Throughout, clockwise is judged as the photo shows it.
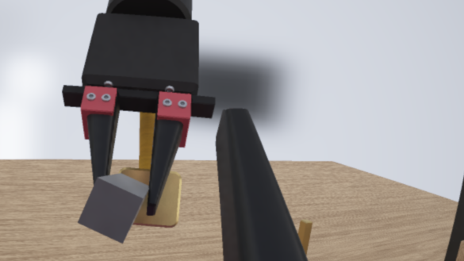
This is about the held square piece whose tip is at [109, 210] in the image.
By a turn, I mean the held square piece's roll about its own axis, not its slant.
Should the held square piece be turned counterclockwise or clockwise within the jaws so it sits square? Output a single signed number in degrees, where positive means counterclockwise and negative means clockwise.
+19
